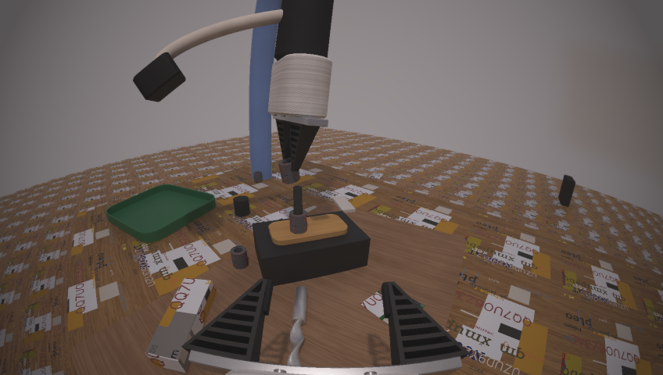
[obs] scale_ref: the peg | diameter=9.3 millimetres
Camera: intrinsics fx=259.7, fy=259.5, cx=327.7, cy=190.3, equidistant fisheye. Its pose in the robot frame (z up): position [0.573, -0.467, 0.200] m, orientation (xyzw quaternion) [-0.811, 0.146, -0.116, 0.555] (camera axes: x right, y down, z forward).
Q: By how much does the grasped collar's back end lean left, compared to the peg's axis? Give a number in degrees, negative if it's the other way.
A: 9

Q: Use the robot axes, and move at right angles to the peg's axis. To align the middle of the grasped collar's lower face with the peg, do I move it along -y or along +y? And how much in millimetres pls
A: Hard to tell from this view: probably between 13 mm -y and 2 mm -y. I'd look again from closer, or from another side.

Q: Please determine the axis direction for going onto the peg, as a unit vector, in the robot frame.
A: [0.00, 0.00, -1.00]

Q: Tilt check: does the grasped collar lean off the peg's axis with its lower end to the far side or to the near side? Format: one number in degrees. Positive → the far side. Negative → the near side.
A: 7

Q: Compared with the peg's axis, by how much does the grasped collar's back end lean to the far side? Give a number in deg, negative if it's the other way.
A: -7

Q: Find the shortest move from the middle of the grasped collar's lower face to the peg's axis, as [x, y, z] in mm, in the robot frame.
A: [4.9, -6.9, 0.0]

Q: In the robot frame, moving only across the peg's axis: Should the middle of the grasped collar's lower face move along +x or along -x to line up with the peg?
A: +x

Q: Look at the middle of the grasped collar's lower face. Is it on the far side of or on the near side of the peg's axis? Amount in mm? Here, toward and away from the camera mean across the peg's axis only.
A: Can't tell exactly from this view: somewhere between 3 mm to the near side and 10 mm to the far side. I'd look again from closer, or from another side.

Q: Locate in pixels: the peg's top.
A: (297, 187)

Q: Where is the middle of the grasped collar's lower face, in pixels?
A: (291, 179)

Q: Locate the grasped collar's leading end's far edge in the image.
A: (291, 176)

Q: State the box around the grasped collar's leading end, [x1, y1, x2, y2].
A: [282, 175, 300, 184]

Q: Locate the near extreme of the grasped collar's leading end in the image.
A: (291, 183)

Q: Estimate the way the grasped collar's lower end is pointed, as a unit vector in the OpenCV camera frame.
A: [0.12, 0.87, 0.48]

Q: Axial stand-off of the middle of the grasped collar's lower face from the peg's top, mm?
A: 6 mm

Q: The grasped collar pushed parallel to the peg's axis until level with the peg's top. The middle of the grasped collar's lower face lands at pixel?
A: (291, 185)
